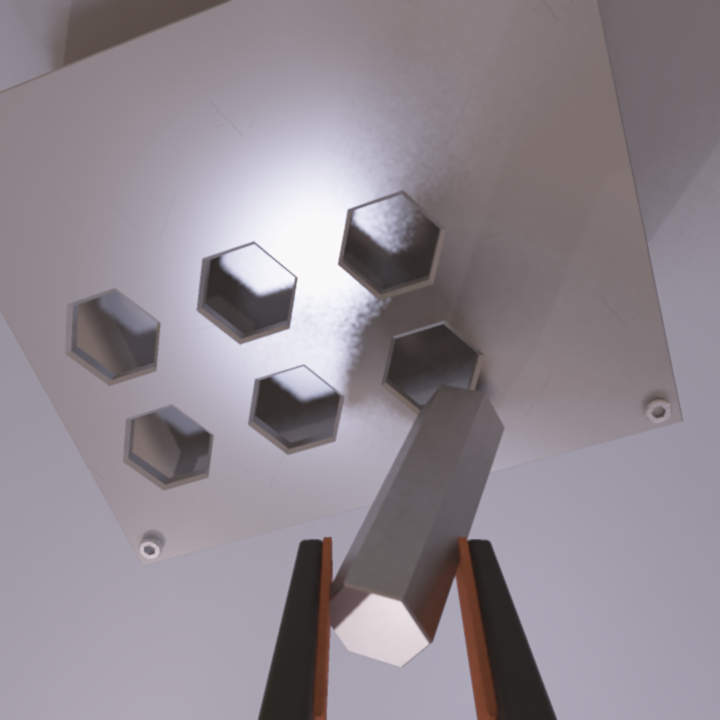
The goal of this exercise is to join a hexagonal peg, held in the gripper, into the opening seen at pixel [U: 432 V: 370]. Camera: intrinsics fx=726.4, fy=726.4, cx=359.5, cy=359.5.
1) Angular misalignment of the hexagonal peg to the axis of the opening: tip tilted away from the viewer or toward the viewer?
toward

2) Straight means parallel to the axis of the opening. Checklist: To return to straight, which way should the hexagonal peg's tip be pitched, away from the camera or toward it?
The tip should be pitched 6.4° away from the camera.

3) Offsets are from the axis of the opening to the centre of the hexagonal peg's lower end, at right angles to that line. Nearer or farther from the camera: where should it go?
nearer

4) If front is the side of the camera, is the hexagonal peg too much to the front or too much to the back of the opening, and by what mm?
Too much to the back, 10.5 mm.

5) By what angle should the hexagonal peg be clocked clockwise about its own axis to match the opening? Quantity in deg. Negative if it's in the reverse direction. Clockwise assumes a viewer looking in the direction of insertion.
-19.3

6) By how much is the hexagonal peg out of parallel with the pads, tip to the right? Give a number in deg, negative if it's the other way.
20.6

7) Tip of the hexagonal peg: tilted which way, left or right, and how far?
19.6° to the right

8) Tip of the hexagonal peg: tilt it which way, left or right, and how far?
19.6° to the left
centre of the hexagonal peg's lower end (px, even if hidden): [461, 418]
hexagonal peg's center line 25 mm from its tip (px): [432, 488]
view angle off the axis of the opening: 23.7°
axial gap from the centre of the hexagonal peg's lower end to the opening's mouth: 5.7 mm
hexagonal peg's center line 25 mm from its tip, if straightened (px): [472, 476]
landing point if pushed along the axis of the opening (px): [459, 407]
